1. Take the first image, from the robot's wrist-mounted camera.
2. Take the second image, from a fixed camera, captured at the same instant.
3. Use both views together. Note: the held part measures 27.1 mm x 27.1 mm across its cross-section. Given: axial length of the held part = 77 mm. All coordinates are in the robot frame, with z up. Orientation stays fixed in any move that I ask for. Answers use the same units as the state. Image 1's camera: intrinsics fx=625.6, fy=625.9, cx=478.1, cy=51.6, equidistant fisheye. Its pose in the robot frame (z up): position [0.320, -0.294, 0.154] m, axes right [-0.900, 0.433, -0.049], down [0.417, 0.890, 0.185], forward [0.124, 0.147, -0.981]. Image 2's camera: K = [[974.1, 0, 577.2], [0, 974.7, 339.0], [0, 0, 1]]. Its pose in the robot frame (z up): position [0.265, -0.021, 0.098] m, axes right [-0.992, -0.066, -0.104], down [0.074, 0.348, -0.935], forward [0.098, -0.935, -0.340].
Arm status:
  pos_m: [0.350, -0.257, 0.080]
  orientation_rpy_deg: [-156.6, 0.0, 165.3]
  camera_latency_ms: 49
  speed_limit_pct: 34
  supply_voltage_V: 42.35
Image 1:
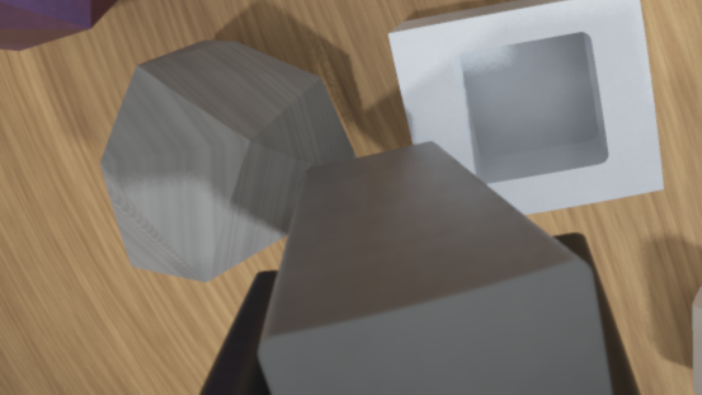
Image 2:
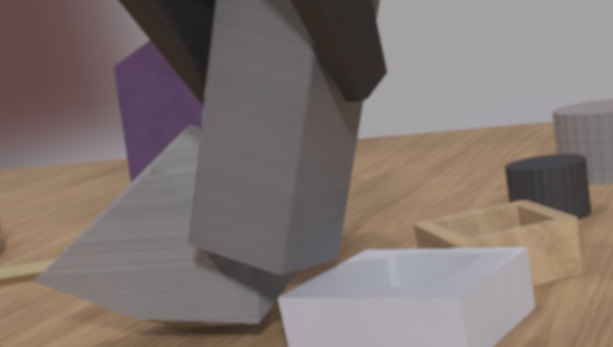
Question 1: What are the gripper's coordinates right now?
[0.350, -0.257, 0.080]

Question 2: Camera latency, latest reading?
49 ms
